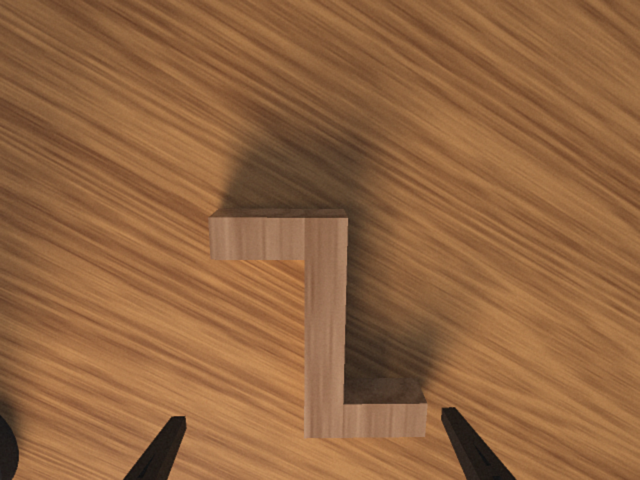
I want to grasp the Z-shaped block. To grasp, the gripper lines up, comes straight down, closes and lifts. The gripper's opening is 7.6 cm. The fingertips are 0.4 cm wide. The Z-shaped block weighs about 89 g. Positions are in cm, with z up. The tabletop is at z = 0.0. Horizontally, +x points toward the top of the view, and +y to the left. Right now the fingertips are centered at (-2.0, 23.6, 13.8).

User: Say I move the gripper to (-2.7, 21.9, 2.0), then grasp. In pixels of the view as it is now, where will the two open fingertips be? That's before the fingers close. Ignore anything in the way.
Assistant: (275, 296) and (409, 293)

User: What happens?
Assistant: It's held firmly, and lifts cleanly.
